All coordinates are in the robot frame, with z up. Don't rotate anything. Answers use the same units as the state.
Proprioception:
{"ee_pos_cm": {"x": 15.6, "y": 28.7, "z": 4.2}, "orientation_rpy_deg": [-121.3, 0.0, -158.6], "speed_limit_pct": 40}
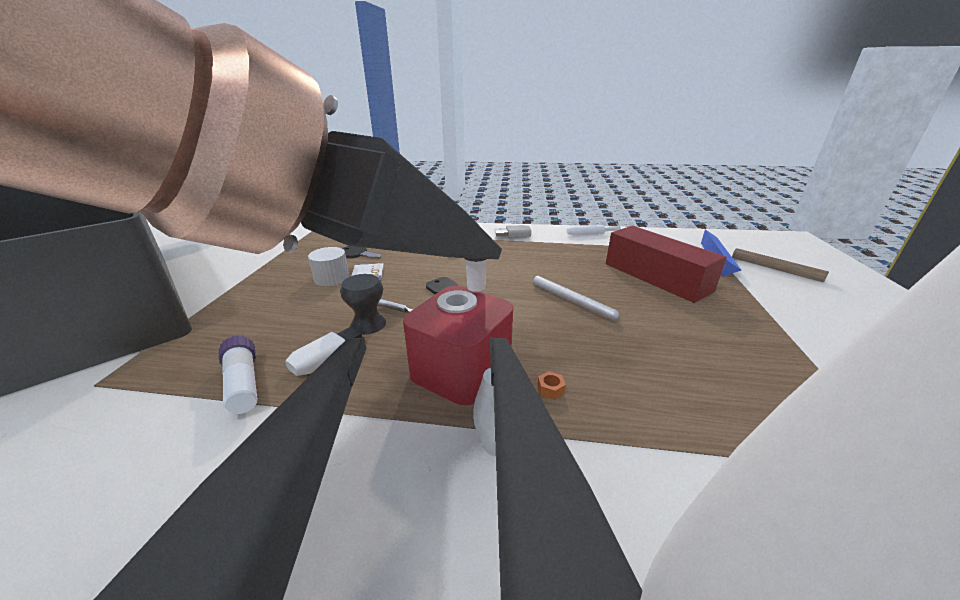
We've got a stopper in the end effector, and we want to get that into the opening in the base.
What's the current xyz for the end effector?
{"x": 15.6, "y": 28.7, "z": 4.2}
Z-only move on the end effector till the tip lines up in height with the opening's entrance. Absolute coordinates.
{"x": 15.6, "y": 28.7, "z": 4.0}
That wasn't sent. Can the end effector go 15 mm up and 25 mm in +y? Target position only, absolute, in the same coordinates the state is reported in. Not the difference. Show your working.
Now at {"x": 15.6, "y": 28.7, "z": 4.2}
Move by {"x": 0.0, "y": 2.5, "z": 1.5}
x: 15.6 + 0.0 = 15.6
y: 28.7 + 2.5 = 31.2
z: 4.2 + 1.5 = 5.7
So: {"x": 15.6, "y": 31.2, "z": 5.7}
